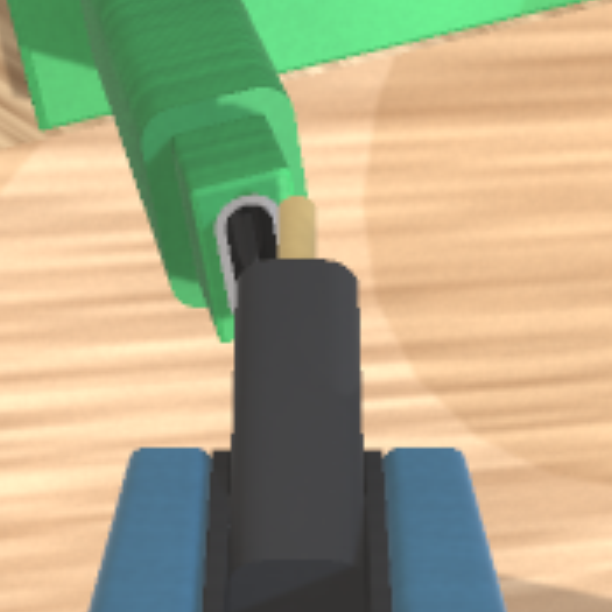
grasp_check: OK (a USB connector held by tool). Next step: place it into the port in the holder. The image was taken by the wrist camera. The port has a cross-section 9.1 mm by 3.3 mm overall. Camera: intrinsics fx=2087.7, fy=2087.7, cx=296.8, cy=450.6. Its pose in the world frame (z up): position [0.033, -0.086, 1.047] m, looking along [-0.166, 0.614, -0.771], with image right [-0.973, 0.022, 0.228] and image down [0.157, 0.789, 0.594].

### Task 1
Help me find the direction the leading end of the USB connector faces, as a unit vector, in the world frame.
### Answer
[-0.23, -0.19, -0.96]
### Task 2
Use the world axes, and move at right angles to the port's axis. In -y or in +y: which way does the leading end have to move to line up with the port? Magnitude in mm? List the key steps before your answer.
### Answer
Move right ≈ -3.1 mm, along [-0.95, -0.30, 0.00]
Move away from the camera ≈ 3.0 mm, along [-0.30, 0.95, 0.00]
y: -3.1 × -0.3 + 3.0 × 0.95 = 3.8 mm
So: +y, 3.8 mm
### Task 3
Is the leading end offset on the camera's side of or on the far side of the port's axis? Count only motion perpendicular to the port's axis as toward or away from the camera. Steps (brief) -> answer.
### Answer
Leading end at (297, 241), port at (255, 260)
Gap along the axis ≈ 4.1 mm
Pushed straight in, it lands at (283, 209)
Its miss has a component of 36.8 px towards the camera
Scale that way ≈ 12.42 px/mm
Offset = 36.8 / 12.42 = 3.0 mm
So: Camera's side
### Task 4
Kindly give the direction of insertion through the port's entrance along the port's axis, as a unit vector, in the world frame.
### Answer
[0.00, 0.00, -1.00]
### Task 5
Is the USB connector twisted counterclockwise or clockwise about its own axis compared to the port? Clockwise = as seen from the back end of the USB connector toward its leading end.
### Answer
Clockwise
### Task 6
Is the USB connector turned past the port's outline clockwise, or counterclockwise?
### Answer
clockwise
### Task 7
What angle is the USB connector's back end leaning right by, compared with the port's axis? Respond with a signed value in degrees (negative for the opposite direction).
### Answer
-16
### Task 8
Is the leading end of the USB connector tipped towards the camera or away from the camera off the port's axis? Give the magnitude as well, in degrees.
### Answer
Towards, 7°
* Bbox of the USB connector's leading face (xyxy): [277, 193, 316, 286]
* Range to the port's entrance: 14.2 cm
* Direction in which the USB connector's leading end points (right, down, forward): [0.00, -0.75, 0.66]
